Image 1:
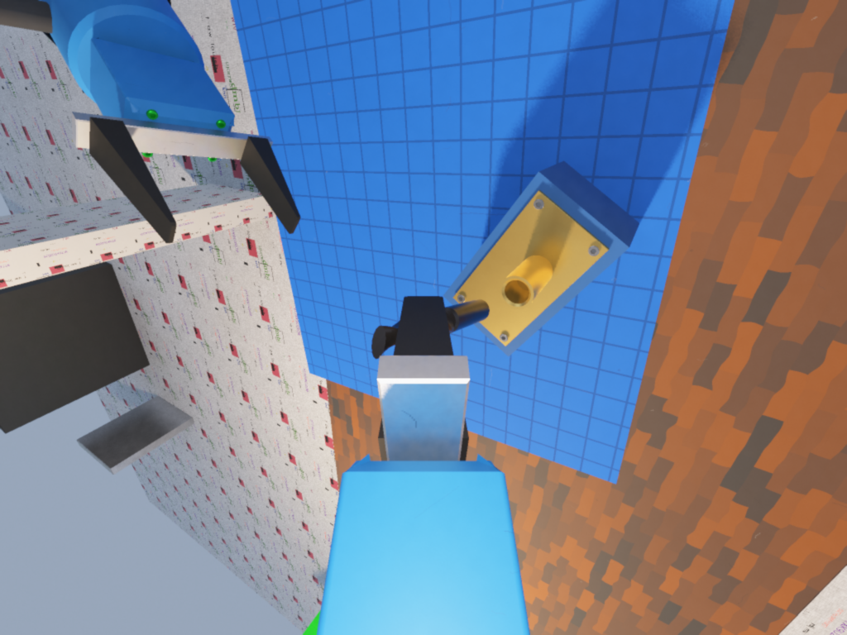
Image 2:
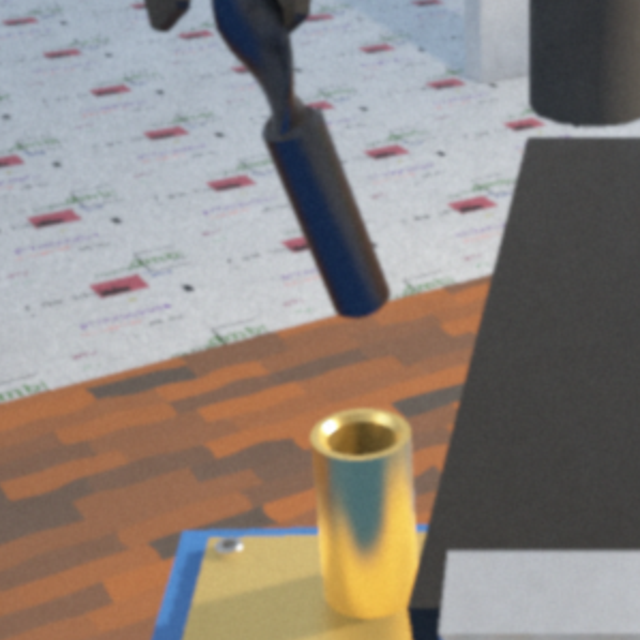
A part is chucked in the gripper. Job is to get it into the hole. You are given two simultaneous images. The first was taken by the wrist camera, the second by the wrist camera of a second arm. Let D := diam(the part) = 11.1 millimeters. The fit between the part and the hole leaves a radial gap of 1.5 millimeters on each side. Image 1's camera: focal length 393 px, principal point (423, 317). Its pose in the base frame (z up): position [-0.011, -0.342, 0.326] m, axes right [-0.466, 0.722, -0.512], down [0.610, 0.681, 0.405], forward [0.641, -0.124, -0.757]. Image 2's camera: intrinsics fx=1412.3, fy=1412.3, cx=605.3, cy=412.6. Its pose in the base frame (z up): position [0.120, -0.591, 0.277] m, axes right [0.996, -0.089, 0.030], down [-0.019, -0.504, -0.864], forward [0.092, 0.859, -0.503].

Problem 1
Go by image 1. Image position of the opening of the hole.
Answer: (515, 292)
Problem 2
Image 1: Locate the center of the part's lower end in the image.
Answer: (479, 309)
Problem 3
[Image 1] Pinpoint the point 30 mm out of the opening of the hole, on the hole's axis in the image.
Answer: (496, 314)
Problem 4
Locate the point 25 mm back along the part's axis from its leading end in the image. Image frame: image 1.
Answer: (459, 316)
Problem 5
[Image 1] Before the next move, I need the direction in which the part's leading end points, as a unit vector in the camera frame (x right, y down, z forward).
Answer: [0.48, -0.13, 0.87]
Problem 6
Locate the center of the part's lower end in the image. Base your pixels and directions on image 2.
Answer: (364, 304)
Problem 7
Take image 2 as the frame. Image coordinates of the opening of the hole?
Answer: (361, 433)
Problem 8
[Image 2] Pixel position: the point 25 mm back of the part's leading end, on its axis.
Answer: (319, 191)
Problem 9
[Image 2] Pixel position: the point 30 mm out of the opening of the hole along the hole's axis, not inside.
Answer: (352, 300)
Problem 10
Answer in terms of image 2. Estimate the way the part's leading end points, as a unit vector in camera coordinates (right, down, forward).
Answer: [0.21, 0.75, 0.63]
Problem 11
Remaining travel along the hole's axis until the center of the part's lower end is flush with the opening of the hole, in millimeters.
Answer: 32.7 mm
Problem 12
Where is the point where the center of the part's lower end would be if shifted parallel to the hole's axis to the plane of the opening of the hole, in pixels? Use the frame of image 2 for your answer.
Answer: (373, 452)
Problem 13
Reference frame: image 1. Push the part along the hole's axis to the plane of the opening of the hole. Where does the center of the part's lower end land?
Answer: (503, 287)
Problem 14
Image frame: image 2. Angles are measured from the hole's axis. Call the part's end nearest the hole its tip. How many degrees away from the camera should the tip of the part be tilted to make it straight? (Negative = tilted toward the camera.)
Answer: -8°
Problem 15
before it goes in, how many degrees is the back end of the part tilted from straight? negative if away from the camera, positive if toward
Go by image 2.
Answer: +8°
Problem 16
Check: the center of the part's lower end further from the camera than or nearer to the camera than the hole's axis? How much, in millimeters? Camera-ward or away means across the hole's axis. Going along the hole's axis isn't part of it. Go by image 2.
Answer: 7.7 mm nearer
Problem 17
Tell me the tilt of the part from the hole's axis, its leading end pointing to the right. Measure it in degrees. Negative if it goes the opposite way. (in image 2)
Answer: +15
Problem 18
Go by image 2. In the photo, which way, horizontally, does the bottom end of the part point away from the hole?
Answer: Right
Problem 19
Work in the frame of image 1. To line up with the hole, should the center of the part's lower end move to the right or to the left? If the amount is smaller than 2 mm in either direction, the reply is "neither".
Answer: right
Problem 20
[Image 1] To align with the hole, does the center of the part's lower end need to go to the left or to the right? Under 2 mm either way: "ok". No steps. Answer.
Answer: right
